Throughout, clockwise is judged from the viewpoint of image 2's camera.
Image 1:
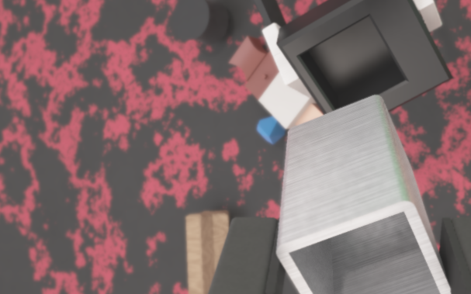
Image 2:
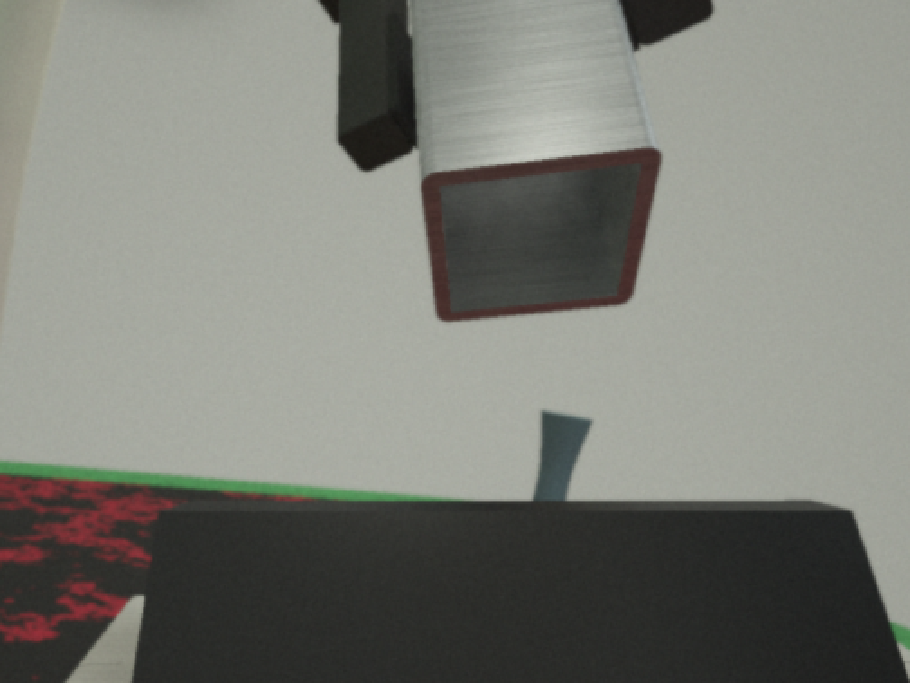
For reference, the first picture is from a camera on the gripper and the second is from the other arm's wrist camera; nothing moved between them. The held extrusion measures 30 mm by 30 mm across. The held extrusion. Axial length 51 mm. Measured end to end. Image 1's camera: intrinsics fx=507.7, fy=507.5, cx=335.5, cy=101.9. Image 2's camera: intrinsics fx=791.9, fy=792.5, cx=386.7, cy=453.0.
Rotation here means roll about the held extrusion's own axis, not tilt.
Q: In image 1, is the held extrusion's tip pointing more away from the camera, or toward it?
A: away

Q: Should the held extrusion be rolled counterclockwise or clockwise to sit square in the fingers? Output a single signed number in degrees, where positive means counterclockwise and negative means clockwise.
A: 23
